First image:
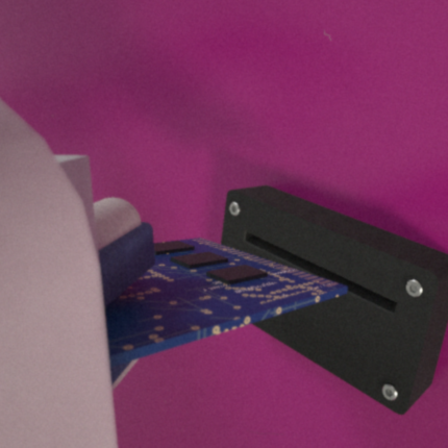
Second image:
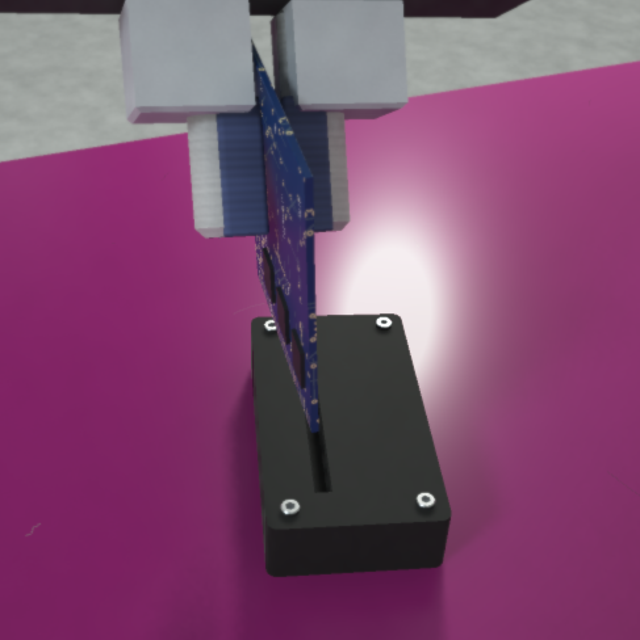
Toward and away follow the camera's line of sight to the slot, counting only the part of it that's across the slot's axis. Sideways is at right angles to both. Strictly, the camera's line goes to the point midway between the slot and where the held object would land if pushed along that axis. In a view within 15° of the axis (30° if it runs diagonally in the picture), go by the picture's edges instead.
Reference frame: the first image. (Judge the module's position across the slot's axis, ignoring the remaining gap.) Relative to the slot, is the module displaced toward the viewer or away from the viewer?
Toward the viewer
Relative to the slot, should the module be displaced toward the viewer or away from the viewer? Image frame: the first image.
Away from the viewer
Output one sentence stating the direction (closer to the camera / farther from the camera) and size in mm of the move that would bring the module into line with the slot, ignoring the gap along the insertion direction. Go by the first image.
Move it 3.4 mm farther from the camera.
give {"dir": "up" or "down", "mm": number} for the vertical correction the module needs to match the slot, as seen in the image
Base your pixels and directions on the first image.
{"dir": "down", "mm": 6.2}
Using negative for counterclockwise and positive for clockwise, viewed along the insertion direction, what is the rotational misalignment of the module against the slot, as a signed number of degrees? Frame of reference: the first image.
-9°
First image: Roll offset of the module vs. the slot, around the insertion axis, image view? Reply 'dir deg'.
ccw 9
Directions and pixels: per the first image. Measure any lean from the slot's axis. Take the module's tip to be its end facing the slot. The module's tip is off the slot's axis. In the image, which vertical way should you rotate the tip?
Up
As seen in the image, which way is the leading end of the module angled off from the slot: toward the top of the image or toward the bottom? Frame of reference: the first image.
bottom
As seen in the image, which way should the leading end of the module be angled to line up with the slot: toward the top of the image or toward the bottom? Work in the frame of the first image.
top
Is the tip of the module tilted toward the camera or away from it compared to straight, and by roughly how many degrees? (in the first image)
Toward the camera, 2°
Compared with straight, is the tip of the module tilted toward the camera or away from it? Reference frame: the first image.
The tip is tilted 2° toward the camera.
